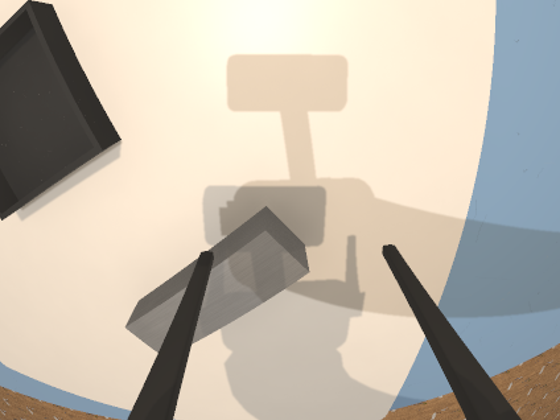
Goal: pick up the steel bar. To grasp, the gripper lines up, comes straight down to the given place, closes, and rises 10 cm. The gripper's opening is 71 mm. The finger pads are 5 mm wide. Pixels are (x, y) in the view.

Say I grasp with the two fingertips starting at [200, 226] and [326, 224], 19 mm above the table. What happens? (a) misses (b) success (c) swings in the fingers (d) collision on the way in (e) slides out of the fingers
e
